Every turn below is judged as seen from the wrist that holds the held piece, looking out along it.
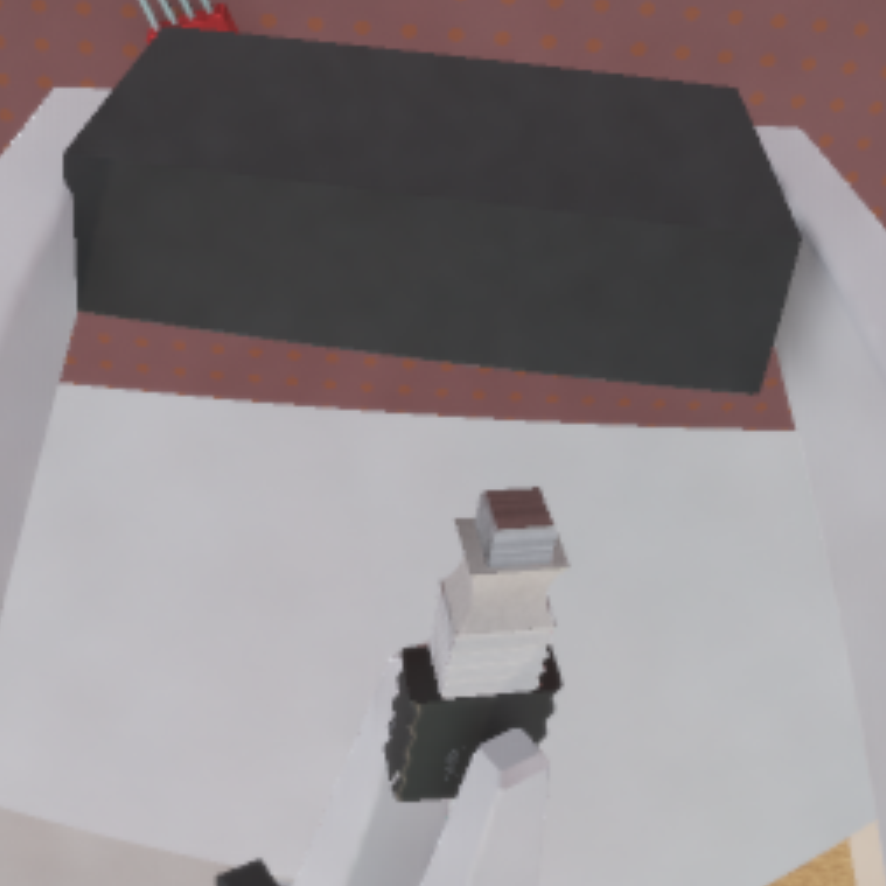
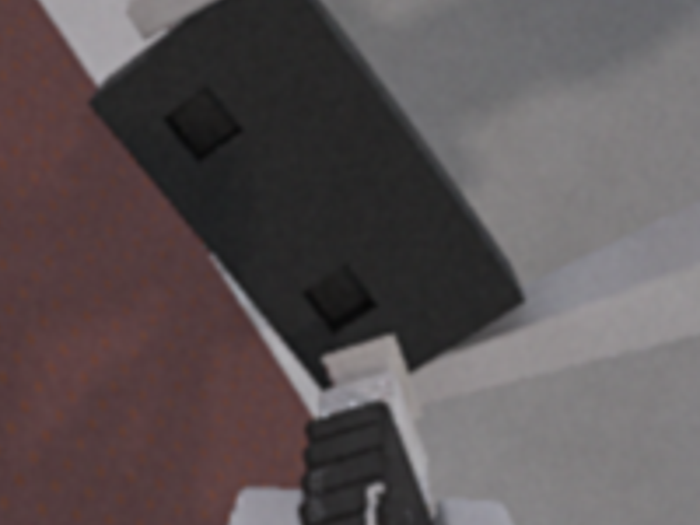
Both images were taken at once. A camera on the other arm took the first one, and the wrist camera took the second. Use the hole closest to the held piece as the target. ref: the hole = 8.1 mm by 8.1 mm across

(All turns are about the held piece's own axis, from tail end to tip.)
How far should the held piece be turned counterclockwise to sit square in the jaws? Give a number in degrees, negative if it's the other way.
-24
